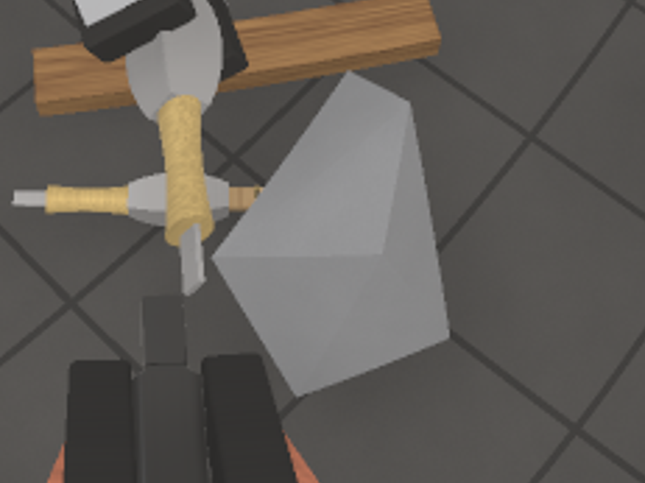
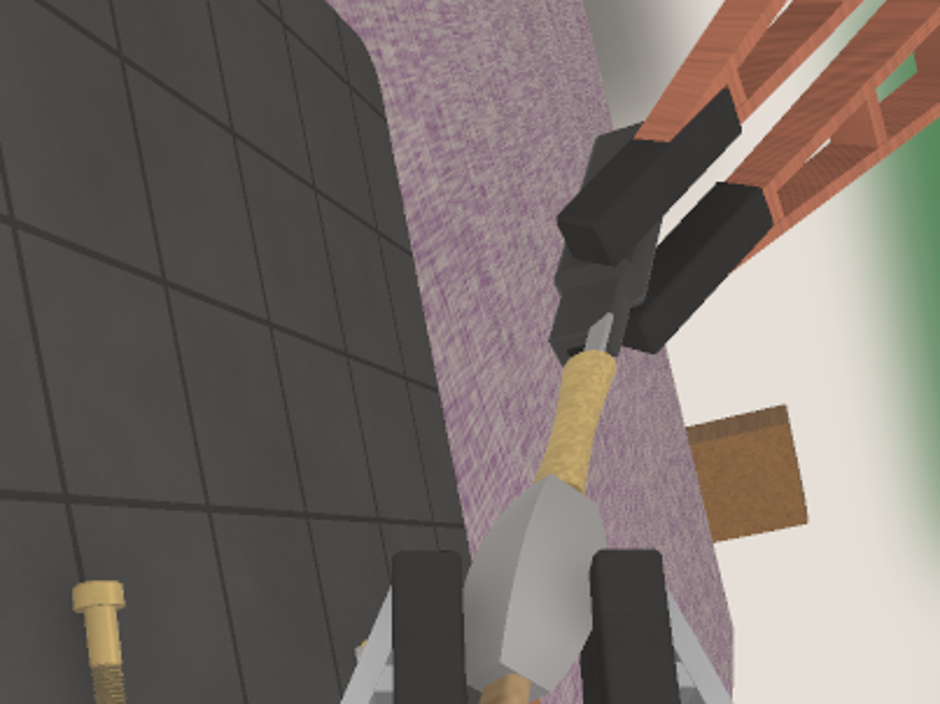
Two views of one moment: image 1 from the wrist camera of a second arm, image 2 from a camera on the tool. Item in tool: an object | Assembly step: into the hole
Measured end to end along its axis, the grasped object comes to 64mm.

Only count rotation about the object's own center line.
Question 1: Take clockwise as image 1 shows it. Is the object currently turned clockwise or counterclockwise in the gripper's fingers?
Counterclockwise

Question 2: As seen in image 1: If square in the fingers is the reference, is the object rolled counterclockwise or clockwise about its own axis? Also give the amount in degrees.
Counterclockwise, 32°
